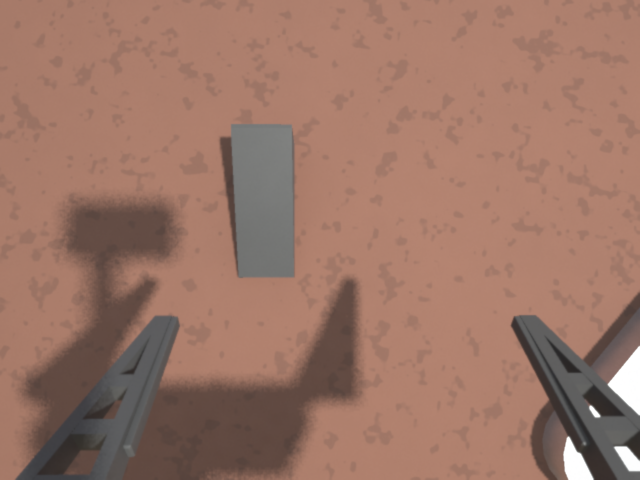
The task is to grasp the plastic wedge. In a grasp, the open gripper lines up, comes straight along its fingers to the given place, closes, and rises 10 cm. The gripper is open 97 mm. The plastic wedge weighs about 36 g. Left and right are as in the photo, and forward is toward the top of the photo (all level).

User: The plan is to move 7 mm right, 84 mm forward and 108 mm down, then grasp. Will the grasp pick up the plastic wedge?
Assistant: No

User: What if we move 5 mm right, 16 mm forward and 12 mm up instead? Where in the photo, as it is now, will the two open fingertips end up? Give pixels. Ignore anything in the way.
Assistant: [185, 264] and [548, 264]

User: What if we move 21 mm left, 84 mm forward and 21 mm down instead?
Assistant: [146, 75] and [417, 78]
